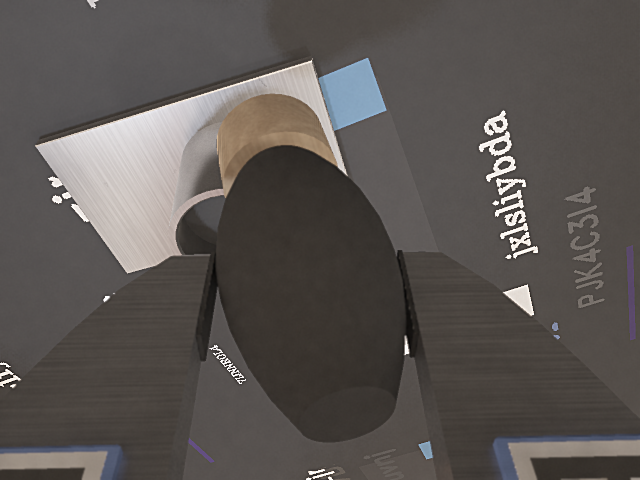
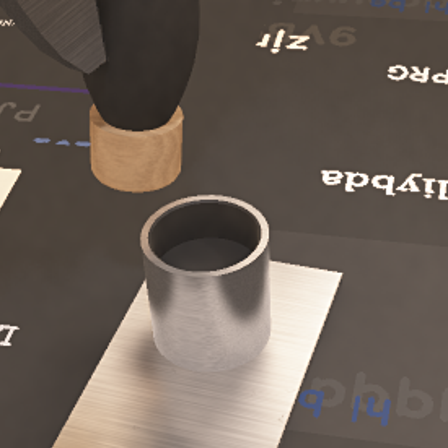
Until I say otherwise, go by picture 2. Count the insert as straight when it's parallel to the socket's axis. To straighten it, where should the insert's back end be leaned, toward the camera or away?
It should be leaned toward the camera.
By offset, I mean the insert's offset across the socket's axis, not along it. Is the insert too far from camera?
Yes
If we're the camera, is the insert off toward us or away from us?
away from us
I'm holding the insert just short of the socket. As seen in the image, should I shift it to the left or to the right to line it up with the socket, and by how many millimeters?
To the right, 12 mm
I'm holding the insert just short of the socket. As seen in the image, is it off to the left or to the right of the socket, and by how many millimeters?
To the left, 12 mm
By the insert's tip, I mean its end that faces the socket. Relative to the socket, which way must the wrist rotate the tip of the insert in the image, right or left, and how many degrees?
Right, 6 degrees
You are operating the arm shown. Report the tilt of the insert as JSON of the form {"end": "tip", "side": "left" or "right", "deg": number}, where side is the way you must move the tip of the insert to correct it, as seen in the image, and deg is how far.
{"end": "tip", "side": "right", "deg": 6}
